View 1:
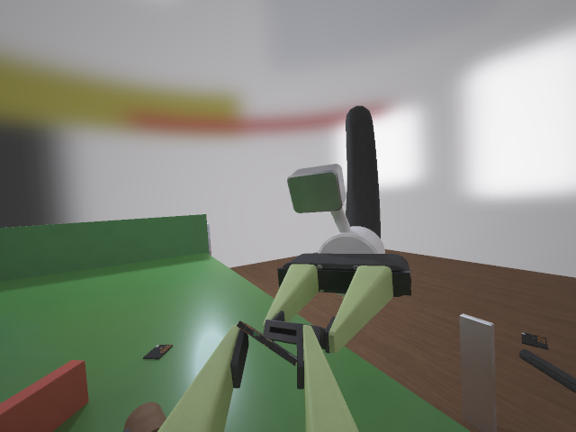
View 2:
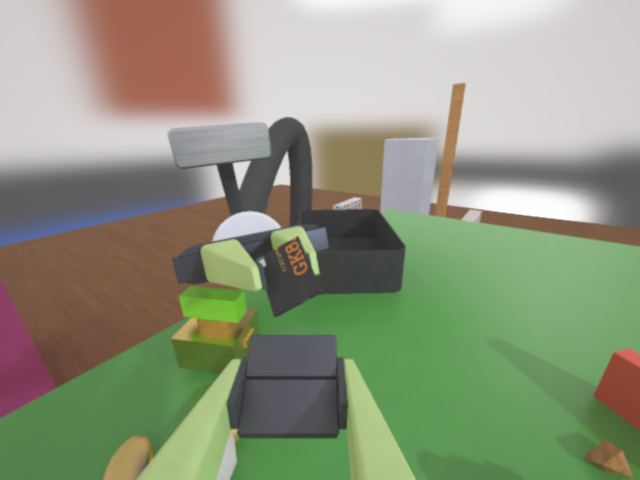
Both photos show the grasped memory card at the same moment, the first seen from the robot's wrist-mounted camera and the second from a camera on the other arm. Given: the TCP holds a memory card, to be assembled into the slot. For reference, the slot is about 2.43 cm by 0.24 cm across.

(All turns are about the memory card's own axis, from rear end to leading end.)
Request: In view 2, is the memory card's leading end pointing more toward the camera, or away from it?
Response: Toward

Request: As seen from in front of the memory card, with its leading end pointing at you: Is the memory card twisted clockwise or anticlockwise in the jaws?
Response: Anticlockwise
